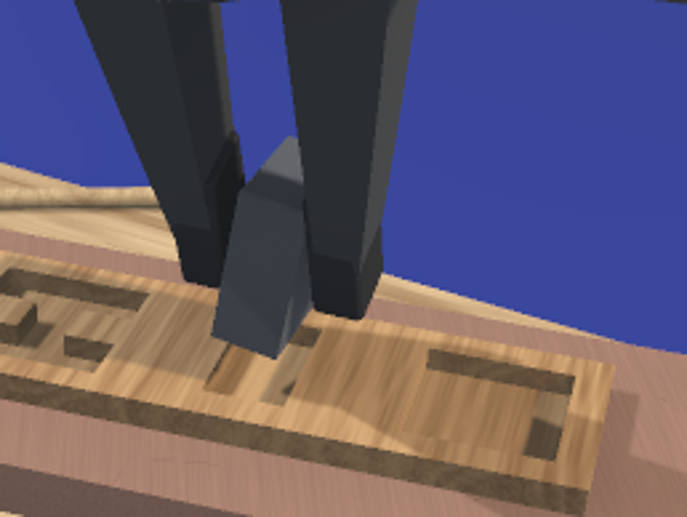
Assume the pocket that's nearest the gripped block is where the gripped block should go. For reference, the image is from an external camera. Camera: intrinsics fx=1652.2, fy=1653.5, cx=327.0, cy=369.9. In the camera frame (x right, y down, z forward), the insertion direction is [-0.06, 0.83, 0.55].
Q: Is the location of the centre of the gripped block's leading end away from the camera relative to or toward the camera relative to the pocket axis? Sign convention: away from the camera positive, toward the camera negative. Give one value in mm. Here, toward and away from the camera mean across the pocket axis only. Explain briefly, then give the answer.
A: Leading end at [266, 317], pocket at [263, 358]
Gap along the axis ≈ 8.8 mm
Pushed straight in, it lands at [265, 355]
Its miss has a component of 3.3 px away from the camera
Scale that way ≈ 2.83 px/mm
Offset = 3.3 / 2.83 = 1.2 mm
Final answer: 1.2
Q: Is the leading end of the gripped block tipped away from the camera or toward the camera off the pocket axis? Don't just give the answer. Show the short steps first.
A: If it were straight, the gripped block would be seen about 58° from end-on
It's seen about 56° from end-on
Its tail end leans 58 - 56 = 2° toward the camera, so its leading end points away from the camera
Final answer: away
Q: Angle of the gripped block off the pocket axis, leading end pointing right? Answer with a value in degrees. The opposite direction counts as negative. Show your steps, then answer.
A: Leading end at [266, 317]
30 mm back along its center line: [296, 182]
If it were straight, that would be at [272, 176]
The difference has a component of 23.6 px right
At about 5.53 px/mm, that's 23.6 / 5.53 = 4.3 mm
Its tail end leans asin(4.3 / 30) = 8° that way, so its leading end points left
Final answer: -8
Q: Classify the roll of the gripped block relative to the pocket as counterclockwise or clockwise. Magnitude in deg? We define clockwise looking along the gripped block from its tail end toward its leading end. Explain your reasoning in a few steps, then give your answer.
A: Across its leading end, its midline runs from [237, 306] to [296, 328]
Matched to the pocket, that would run from [236, 307] to [296, 326]
So it's rolled about 4° clockwise
Final answer: clockwise, 4°
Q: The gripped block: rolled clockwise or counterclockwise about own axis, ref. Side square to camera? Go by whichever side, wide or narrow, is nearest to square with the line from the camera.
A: clockwise
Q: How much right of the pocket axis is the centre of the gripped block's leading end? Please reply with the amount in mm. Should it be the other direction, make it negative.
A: 0.2
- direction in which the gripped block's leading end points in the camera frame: [-0.20, 0.79, 0.57]
